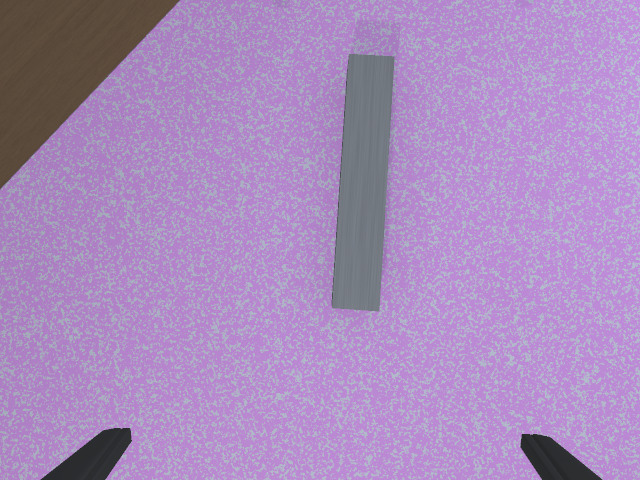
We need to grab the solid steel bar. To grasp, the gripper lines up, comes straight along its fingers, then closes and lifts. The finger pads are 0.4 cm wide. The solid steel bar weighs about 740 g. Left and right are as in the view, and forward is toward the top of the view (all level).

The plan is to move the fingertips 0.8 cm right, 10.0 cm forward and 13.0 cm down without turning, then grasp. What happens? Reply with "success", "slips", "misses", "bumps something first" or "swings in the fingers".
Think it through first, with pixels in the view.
Open fingertips: (255, 171) and (423, 172)
Their height above the table: 1.2 cm
Way in: clear.
The fingers overlap it by 1.3 cm from their tips.
Width at the pads: 2.6 cm
Once gripped, the pads press on it head-on.
Weight: about 740 g
Center of mass: (361, 184)
The pads can hold that.
Answer: success
